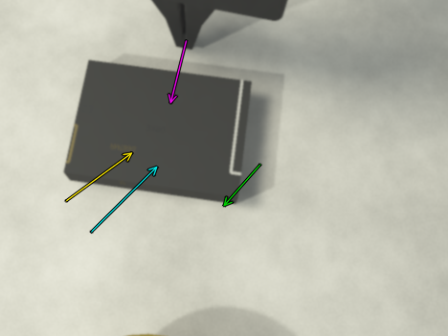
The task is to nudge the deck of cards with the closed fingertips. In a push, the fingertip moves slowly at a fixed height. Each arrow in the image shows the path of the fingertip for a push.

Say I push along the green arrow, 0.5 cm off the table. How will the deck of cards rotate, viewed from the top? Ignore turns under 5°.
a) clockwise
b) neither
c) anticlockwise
a
